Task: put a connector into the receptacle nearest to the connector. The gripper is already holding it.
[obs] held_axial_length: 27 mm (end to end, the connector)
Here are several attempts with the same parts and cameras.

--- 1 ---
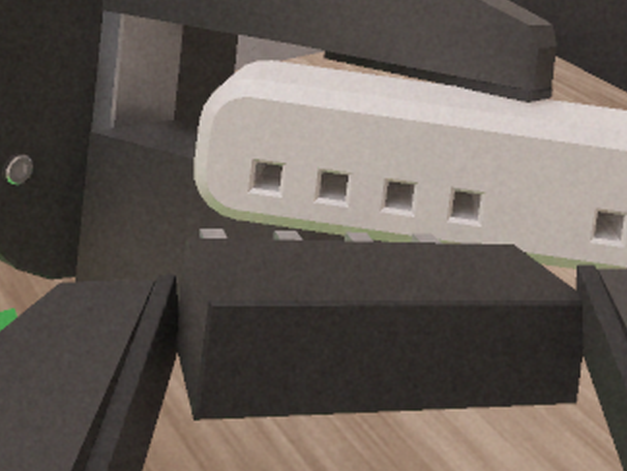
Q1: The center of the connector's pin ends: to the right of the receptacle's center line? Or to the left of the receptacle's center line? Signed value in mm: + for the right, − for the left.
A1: -4.1

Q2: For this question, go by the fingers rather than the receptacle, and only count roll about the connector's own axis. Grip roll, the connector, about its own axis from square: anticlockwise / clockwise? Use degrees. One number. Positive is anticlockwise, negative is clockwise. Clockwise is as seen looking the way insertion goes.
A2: -9

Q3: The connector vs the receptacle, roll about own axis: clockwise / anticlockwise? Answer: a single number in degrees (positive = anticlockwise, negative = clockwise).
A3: 0

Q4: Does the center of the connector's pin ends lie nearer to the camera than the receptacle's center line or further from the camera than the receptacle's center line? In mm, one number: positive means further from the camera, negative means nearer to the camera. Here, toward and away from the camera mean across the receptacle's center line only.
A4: +3.6
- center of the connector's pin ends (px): (319, 242)

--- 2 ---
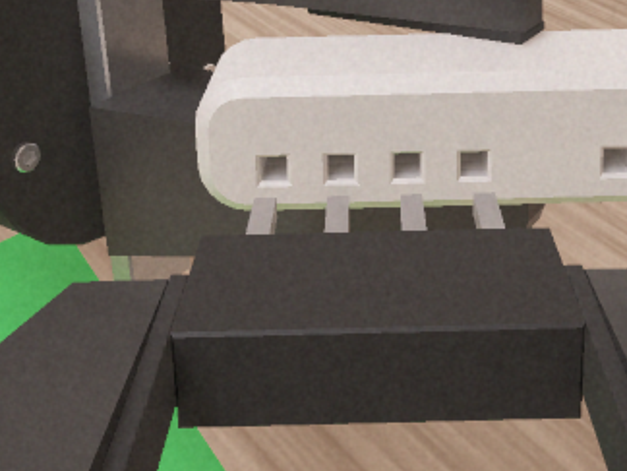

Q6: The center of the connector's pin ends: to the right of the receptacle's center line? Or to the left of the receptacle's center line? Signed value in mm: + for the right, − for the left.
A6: 0.0

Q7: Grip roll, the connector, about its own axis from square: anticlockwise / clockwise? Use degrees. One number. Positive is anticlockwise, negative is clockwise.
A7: 0

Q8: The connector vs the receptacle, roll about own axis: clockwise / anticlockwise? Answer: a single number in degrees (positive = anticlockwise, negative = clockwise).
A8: 0

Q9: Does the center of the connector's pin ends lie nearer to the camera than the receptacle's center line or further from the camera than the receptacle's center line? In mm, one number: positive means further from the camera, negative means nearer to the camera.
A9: 0.0
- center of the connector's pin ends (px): (374, 205)

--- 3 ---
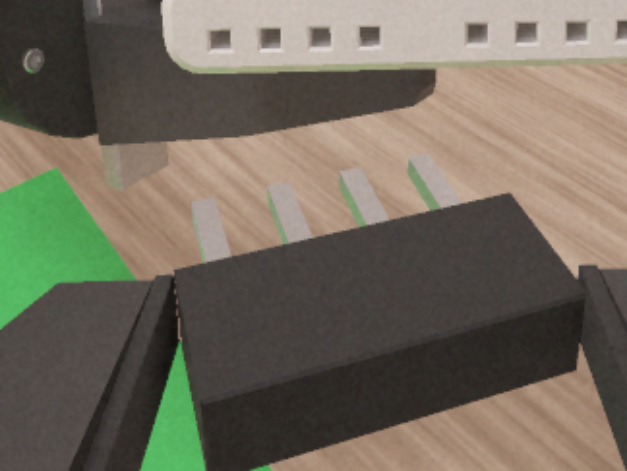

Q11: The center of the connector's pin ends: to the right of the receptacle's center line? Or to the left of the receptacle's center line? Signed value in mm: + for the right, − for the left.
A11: +5.6

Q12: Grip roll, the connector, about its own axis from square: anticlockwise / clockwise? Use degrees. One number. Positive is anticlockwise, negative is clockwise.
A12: -2

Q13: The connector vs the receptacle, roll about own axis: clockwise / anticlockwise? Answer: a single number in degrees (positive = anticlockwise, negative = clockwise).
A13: 0
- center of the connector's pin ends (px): (314, 185)

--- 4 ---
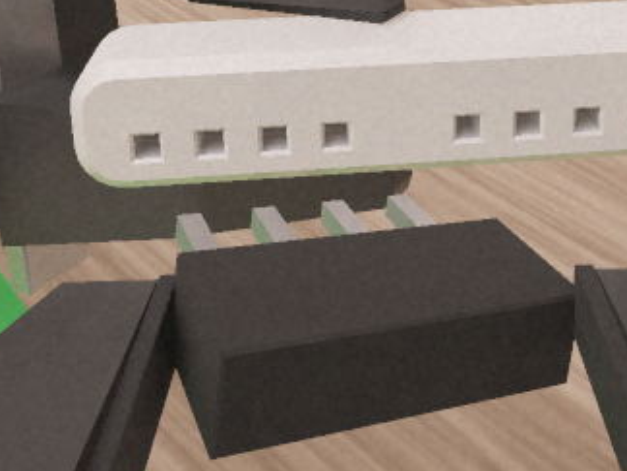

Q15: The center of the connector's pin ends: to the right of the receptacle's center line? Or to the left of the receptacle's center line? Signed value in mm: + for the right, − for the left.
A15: +6.7

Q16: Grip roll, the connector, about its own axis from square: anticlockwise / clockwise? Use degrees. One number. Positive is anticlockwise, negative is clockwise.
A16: -9

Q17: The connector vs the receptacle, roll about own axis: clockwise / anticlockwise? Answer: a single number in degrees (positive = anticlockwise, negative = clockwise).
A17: -9
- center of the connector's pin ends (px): (297, 214)

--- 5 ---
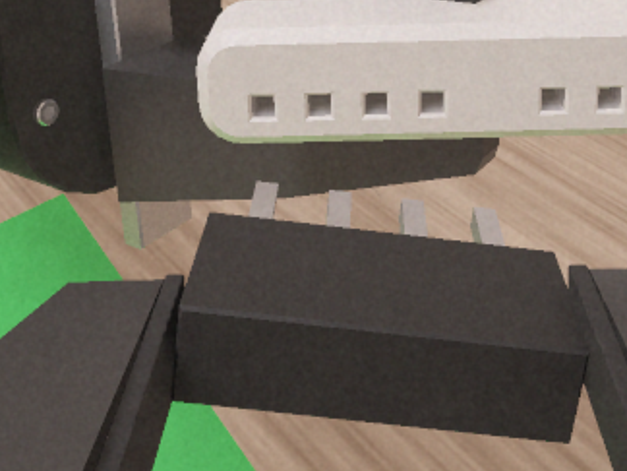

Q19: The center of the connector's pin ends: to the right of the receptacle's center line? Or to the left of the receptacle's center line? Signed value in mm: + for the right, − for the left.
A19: +3.5

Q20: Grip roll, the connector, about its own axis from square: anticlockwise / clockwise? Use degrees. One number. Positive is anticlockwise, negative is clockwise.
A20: -9

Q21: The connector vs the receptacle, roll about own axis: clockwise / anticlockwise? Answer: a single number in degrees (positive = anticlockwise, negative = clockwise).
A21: -9

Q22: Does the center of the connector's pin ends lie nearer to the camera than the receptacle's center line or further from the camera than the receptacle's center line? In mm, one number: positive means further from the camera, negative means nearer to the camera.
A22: -0.6
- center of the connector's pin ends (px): (375, 205)

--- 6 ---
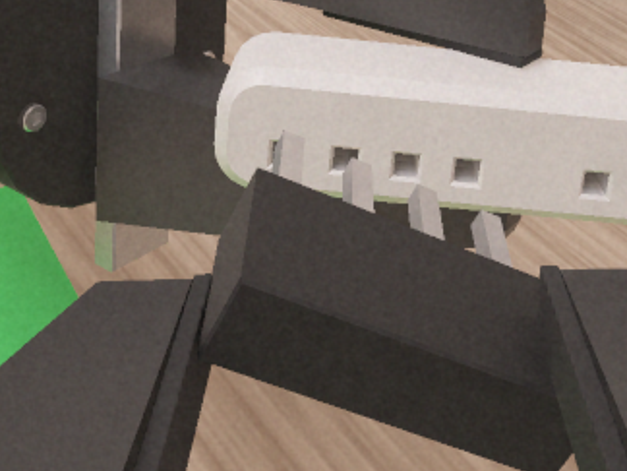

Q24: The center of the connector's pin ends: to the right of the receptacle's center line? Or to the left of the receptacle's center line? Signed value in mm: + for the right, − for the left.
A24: +1.5

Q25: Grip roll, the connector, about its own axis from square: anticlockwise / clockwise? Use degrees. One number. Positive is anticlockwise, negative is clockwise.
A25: -28

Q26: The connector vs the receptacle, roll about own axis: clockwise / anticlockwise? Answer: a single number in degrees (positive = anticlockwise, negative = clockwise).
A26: -20

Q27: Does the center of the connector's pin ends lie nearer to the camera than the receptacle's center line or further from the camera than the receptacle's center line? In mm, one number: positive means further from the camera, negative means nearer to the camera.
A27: -6.4
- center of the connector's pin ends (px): (389, 183)

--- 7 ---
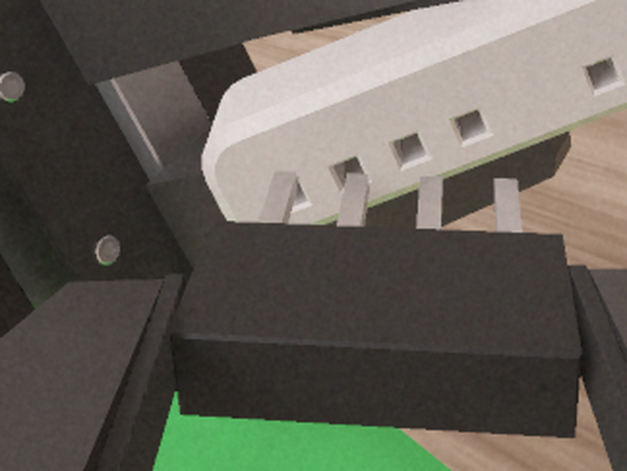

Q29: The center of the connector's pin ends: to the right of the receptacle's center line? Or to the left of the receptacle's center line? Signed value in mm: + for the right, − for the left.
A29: +1.5

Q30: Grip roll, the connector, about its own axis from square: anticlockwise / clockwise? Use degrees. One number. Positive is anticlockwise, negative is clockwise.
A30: 0

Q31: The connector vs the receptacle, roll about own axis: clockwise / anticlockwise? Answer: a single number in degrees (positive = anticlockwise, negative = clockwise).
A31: -21

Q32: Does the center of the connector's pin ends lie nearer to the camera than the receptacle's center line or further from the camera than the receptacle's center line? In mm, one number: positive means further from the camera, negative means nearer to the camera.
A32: -3.4
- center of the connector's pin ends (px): (394, 184)

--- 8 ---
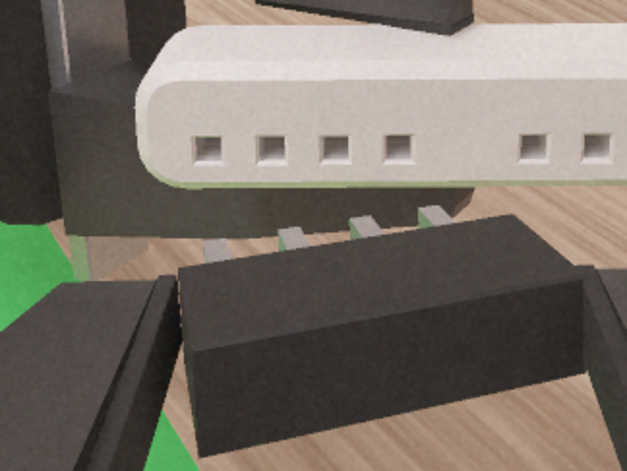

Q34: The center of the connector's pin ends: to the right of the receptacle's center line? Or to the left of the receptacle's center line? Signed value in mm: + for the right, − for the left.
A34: +3.6

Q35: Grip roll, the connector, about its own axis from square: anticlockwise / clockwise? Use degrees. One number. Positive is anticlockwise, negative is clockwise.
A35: +1

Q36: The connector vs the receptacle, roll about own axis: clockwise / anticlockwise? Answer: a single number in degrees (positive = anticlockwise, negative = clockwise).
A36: +1

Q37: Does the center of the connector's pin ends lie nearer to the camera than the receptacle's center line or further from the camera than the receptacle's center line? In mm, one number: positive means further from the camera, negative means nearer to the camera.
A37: +1.8
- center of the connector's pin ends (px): (325, 233)
